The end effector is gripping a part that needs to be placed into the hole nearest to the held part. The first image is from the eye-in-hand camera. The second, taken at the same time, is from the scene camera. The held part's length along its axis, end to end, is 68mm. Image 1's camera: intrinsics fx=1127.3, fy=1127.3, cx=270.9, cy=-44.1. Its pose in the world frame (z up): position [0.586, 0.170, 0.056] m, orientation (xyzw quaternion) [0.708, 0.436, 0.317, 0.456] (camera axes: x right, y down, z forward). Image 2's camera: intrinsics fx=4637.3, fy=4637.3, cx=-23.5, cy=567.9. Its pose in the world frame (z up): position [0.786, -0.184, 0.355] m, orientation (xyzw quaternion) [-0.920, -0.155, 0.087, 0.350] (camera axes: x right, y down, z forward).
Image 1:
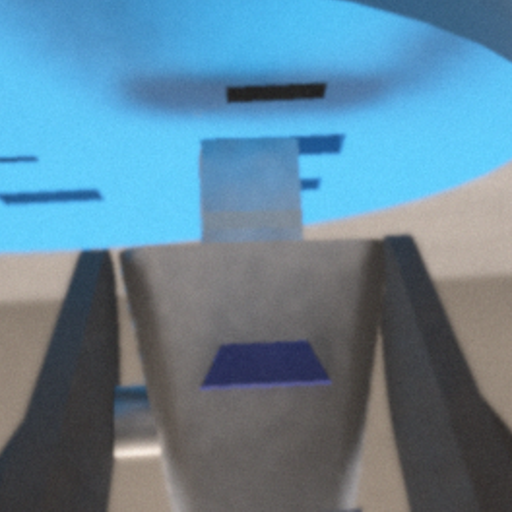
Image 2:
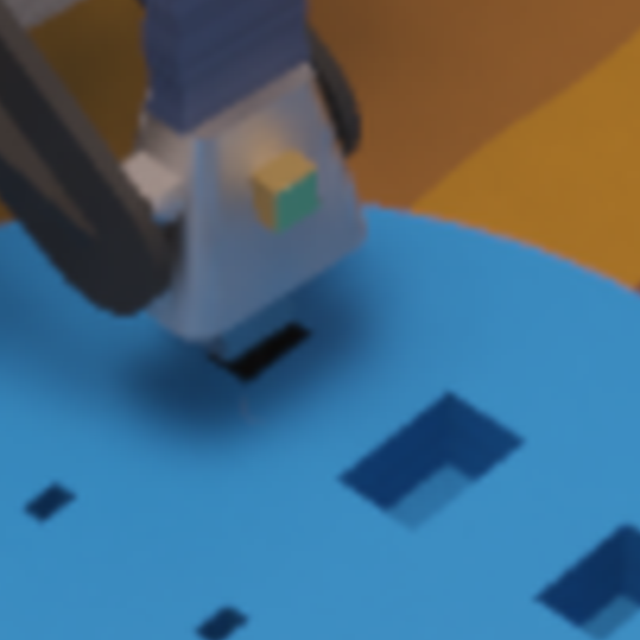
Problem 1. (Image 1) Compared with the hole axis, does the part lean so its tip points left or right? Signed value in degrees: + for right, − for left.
0
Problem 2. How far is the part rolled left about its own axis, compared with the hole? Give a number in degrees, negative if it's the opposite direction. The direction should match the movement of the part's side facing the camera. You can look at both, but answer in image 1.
-5
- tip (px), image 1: (247, 144)
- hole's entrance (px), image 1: (276, 93)
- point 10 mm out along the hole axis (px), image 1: (281, 196)
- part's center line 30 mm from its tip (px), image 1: (261, 491)
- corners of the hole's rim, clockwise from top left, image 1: (225, 86), (327, 82), (324, 98), (226, 103)
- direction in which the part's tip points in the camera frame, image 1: [-0.05, -0.91, 0.42]
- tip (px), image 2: (241, 329)
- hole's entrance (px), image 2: (258, 344)
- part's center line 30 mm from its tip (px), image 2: (229, 97)
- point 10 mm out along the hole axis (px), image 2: (257, 272)
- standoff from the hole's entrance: 4.8 mm
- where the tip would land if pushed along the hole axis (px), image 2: (242, 363)
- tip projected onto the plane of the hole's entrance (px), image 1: (245, 96)
